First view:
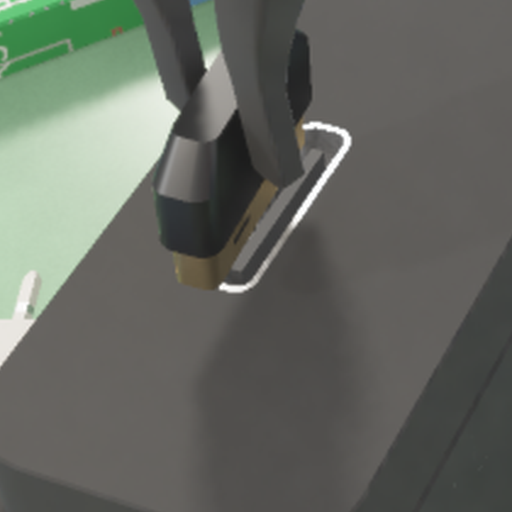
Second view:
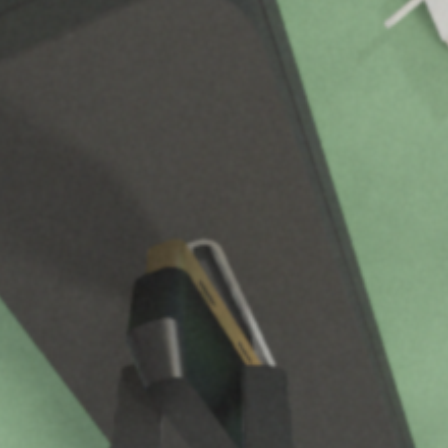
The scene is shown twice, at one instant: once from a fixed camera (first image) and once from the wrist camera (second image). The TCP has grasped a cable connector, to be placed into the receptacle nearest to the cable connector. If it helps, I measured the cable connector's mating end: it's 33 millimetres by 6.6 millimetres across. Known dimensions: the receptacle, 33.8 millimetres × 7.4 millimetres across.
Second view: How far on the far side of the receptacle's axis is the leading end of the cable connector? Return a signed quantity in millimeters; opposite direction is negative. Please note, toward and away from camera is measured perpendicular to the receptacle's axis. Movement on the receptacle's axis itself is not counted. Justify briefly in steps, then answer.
The second view: leading end at (209, 313), receptacle at (226, 318)
The first view: leading end at (243, 207), receptacle at (276, 204)
Let g be the gap along the axis, d the offset away from the second view's camera, and s the offset to the right in the second view
s ≈ -2.9 mm
In the second view it looks -1.0 mm out along the axis: 0.66 g + 0.75 d + 0.01 s = -1.0
In the first view it looks -4.8 mm across the axis (right is positive): 0.81 d - 0.59 s = -4.8
Solving: g = 7.7 mm, d = -8.0 mm
=> -8.0

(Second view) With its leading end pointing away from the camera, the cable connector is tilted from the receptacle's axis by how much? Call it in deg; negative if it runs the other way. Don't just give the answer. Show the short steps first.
Leading end at (209, 313)
20 mm back along its center line: (204, 405)
If it were straight, that would be at (211, 401)
The difference has a component of 3.7 px further from the camera
At about 4.5 px/mm, that's 3.7 / 4.5 = 0.8 mm
Its tail end leans asin(0.8 / 20) = 2° that way, so its leading end points nearer to the camera
=> -2

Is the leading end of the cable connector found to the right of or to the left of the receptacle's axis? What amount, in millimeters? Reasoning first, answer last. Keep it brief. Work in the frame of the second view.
Leading end at (209, 313), receptacle at (226, 318)
Gap along the axis ≈ 7.8 mm
Pushed straight in, it lands at (208, 284)
Its miss has a component of 16.5 px to the left
Scale that way ≈ 5.64 px/mm
Offset = 16.5 / 5.64 = 2.9 mm
=> left, 2.9 mm

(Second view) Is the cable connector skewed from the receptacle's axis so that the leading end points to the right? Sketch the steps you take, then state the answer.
Leading end at (209, 313)
20 mm back along its center line: (204, 405)
If it were straight, that would be at (211, 401)
The difference has a component of 7.2 px to the left
At about 6.61 px/mm, that's 7.2 / 6.61 = 1.1 mm
Its tail end leans asin(1.1 / 20) = 3° that way, so its leading end points to the right
=> yes

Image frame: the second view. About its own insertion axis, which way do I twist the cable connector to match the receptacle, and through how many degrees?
Clockwise, through 4 degrees.

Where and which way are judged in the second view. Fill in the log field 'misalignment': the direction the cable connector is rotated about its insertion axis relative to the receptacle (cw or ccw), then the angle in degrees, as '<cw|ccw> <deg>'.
ccw 4

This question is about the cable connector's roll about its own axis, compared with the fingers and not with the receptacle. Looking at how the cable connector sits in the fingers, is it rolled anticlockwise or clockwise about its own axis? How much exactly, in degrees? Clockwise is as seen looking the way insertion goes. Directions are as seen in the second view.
anticlockwise, 27 degrees
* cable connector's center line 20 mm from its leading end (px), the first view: (232, 105)
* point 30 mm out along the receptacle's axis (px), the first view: (249, 53)
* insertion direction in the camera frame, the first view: [0.00, 0.70, 0.72]
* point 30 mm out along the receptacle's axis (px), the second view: (232, 445)
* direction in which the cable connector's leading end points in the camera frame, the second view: [0.06, -0.78, 0.62]
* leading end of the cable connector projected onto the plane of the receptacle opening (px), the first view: (250, 244)

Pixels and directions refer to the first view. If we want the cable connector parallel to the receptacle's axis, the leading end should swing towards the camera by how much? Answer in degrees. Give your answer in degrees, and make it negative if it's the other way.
1
